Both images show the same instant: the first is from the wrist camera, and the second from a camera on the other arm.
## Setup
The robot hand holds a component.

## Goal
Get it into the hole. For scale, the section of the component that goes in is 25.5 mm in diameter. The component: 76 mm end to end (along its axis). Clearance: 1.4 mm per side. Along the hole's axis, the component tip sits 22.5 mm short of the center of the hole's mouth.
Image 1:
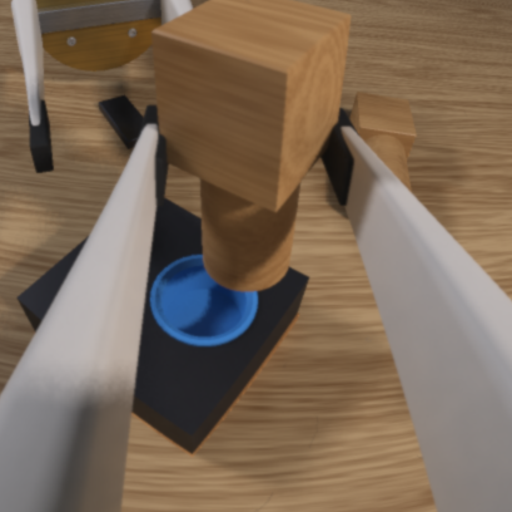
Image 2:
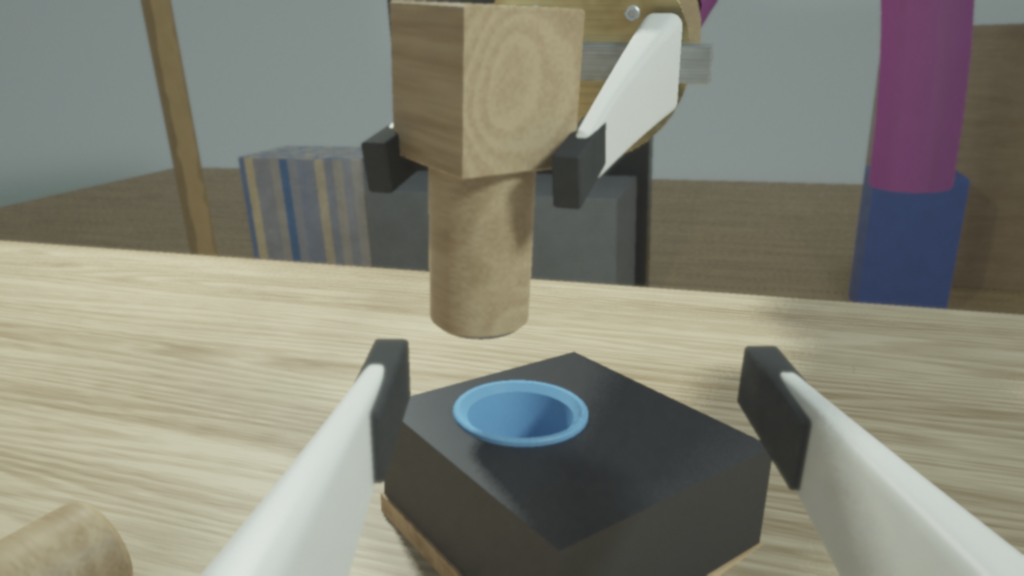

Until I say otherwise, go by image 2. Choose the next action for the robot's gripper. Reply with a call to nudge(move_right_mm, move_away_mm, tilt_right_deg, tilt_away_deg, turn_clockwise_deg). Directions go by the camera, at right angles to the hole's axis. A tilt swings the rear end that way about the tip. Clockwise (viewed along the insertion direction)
nudge(11.3, -4.1, -1, 5, 0)
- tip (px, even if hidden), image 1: (246, 260)
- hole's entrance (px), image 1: (204, 297)
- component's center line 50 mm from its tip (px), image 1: (252, 123)
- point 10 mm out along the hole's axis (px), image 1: (204, 281)
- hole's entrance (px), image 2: (520, 407)
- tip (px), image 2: (479, 320)
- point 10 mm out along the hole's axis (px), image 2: (521, 372)
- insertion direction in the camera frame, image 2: [-0.03, 0.96, 0.29]
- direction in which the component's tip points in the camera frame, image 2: [-0.04, 0.93, 0.38]
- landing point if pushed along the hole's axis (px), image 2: (478, 400)
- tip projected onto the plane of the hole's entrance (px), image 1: (240, 297)

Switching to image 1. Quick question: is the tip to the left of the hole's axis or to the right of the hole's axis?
right

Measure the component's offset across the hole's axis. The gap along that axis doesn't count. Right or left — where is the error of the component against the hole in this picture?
Right
